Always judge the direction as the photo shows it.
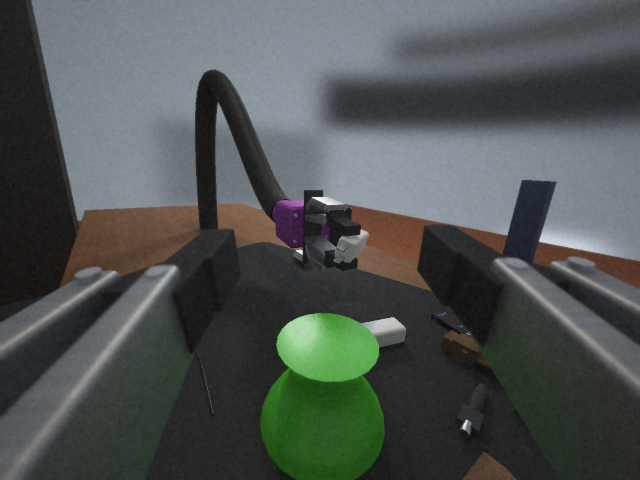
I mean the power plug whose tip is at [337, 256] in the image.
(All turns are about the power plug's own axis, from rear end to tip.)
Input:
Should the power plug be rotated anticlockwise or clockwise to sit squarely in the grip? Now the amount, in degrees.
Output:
anticlockwise, 15 degrees
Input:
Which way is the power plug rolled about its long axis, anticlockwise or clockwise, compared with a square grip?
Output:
clockwise
